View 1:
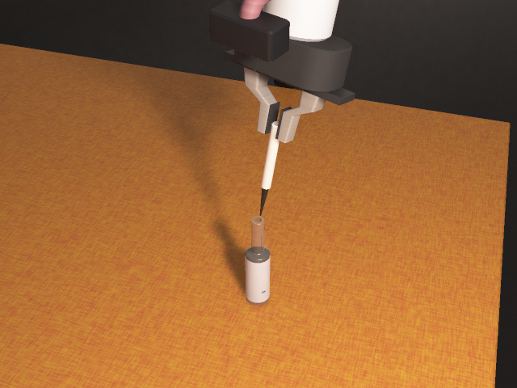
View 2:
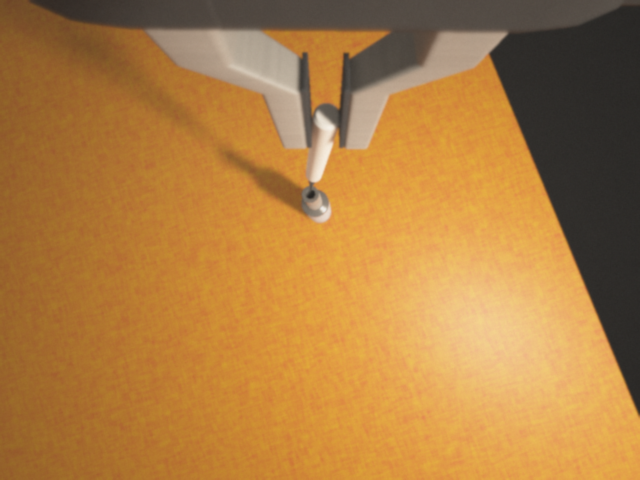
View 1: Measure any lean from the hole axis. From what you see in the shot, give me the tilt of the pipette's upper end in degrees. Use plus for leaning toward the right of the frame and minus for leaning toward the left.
7°
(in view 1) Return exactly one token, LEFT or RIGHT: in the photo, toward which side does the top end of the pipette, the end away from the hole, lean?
RIGHT
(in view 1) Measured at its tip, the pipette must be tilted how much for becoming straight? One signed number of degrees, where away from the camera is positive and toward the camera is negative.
-5°
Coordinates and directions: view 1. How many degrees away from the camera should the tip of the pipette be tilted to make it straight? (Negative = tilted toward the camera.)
-5°
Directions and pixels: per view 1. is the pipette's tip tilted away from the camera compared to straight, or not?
yes
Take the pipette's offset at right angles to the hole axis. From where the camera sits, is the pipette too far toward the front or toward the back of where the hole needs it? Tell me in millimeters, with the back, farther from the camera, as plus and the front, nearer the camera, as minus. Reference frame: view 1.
+2.6 mm
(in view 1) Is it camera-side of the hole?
No.
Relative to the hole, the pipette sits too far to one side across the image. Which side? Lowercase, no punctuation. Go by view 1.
right
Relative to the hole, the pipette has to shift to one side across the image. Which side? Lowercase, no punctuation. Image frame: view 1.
left
